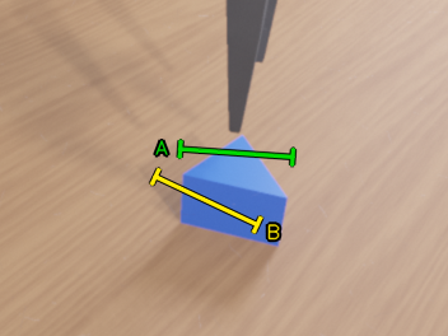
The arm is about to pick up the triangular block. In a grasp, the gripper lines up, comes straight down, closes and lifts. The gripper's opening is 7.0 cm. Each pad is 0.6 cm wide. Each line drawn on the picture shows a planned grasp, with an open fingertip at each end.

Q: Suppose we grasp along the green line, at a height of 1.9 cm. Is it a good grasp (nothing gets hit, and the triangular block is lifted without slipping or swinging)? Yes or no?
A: No
